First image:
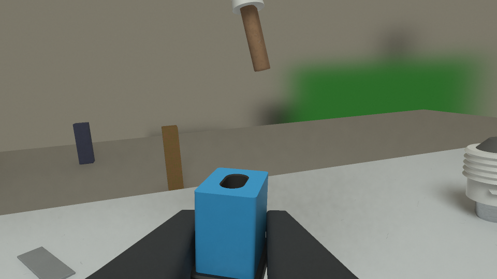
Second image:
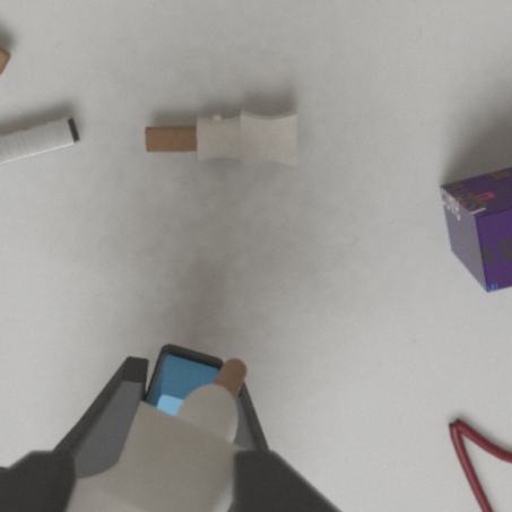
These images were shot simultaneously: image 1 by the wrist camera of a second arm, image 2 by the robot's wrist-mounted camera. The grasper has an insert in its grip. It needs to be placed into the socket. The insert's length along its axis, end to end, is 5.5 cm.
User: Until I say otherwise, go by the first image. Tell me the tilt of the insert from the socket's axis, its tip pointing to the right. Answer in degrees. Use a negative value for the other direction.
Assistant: 15
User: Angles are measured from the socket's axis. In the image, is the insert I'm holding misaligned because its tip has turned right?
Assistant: Yes
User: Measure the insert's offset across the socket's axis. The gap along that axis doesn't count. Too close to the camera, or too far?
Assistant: Too far.
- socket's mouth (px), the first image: [234, 180]
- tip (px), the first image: [262, 70]
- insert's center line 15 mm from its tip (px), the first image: [251, 22]
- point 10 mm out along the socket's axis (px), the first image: [235, 141]
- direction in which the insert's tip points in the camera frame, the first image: [0.23, 0.96, 0.17]
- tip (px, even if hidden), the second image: [230, 379]
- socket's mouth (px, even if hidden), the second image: [179, 436]
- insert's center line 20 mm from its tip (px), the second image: [202, 431]
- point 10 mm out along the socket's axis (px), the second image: [177, 461]
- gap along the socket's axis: 27 mm
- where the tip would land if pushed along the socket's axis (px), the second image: [227, 320]
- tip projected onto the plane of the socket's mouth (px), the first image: [260, 150]
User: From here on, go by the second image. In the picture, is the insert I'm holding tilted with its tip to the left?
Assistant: No
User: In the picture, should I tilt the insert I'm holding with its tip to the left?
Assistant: Yes
